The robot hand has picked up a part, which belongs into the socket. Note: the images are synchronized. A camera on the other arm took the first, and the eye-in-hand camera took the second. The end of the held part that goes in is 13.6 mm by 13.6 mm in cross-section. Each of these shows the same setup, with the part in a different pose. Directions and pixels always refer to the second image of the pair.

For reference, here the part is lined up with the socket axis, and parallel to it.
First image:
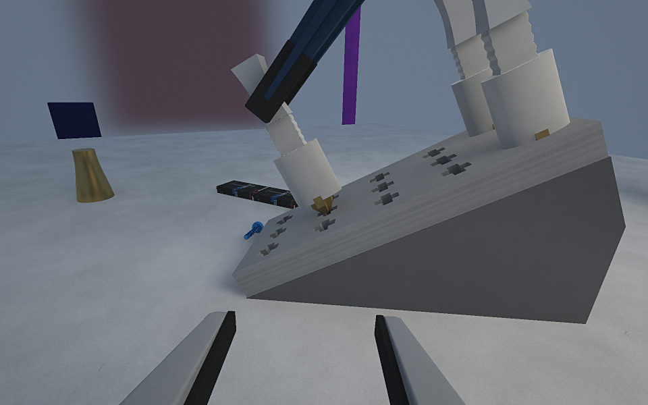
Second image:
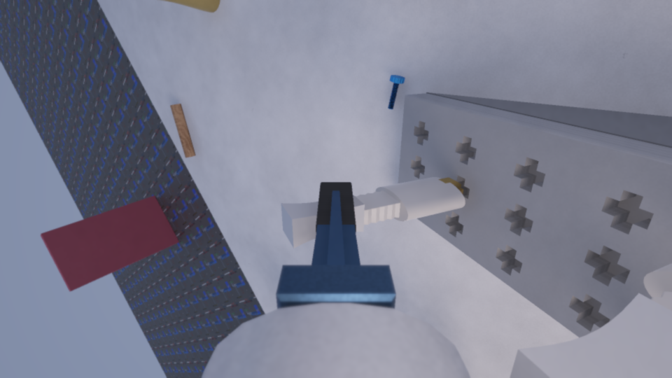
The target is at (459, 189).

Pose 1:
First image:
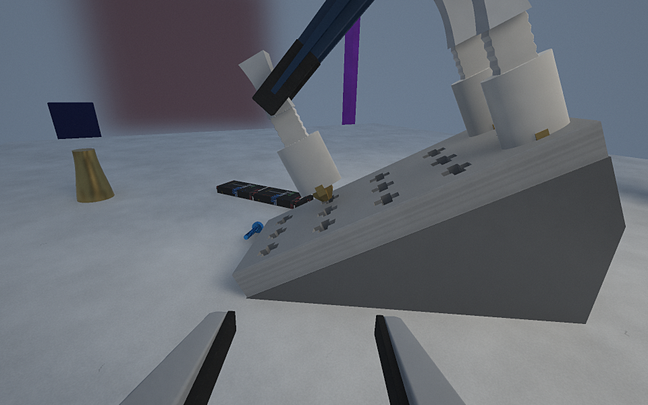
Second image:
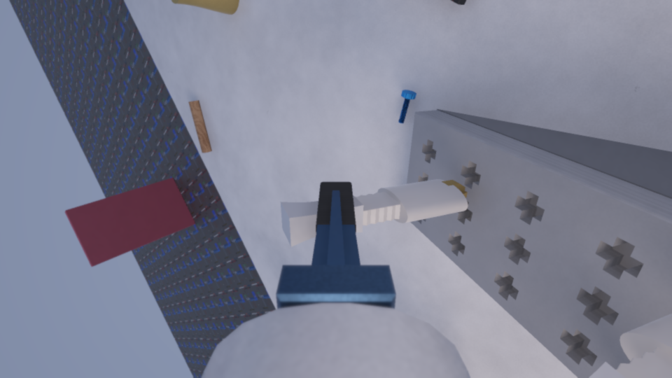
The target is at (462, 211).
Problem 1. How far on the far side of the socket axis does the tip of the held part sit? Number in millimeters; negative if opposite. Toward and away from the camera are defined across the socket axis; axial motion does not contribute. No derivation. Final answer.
-7.6
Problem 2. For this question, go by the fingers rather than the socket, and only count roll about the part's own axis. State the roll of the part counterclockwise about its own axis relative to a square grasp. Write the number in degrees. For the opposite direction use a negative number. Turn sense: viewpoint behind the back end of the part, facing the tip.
0.0
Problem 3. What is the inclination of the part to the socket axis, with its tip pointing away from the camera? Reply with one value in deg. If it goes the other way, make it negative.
0.2
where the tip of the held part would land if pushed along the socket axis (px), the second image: (468, 191)

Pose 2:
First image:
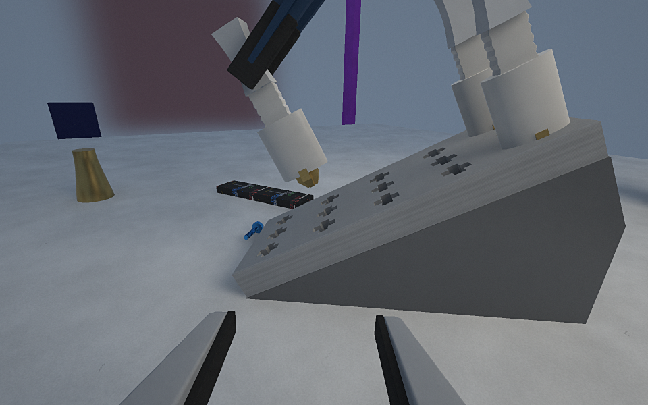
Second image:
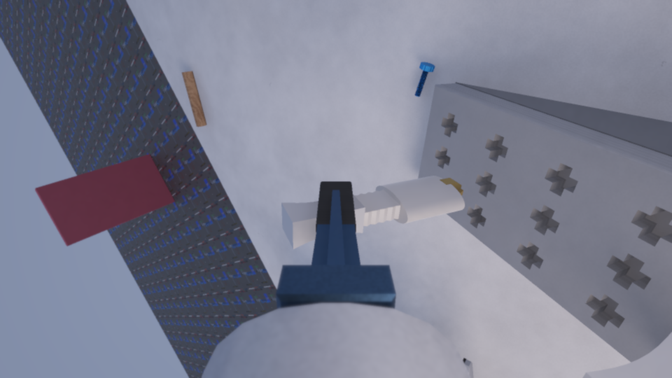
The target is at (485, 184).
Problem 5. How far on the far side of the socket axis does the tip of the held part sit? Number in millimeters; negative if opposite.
-0.1
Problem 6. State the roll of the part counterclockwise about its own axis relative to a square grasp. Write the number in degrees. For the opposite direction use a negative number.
-6.4
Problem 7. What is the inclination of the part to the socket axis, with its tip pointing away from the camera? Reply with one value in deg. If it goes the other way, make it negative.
0.0
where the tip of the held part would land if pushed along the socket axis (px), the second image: (485, 183)

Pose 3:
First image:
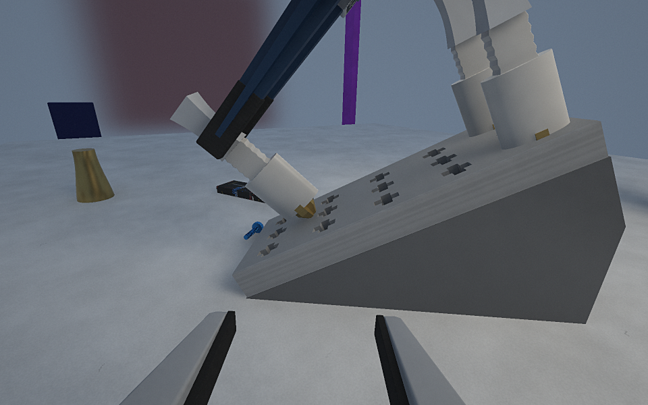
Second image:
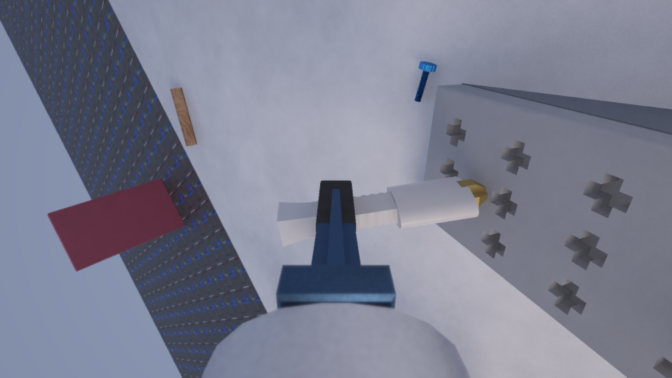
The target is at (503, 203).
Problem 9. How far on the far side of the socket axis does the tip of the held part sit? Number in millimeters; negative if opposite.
7.4
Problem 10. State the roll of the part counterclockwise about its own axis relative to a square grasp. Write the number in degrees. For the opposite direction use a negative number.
-5.5
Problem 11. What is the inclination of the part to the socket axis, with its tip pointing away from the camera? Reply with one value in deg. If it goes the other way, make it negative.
-19.6
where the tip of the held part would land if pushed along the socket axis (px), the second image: (487, 192)

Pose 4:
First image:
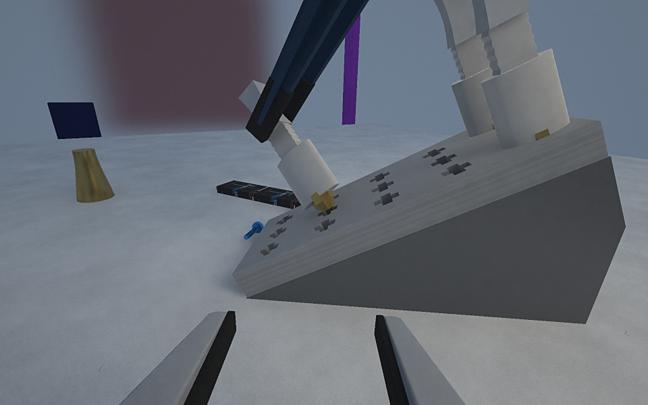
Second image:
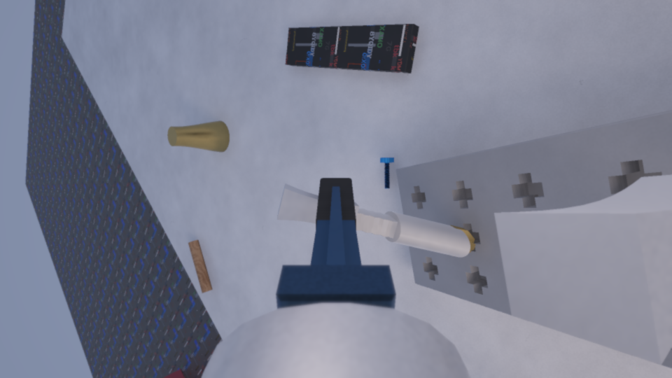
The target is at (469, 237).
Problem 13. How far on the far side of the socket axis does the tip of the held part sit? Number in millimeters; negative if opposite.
-1.6
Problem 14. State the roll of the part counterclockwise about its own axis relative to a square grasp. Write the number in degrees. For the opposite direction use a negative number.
15.7
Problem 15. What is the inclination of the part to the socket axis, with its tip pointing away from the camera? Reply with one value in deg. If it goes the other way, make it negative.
-5.0
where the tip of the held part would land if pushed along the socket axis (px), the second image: (473, 244)
